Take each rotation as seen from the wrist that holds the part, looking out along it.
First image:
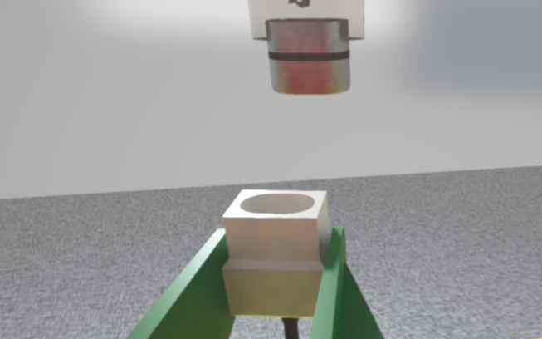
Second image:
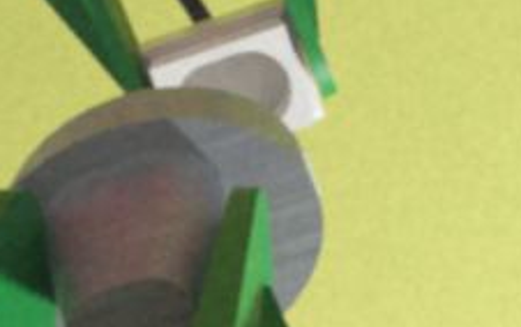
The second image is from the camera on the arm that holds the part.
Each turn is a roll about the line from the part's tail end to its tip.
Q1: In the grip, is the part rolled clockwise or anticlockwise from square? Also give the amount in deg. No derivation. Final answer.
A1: Anticlockwise, 17.2°
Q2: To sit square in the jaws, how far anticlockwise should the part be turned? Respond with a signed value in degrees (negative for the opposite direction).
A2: -17.2
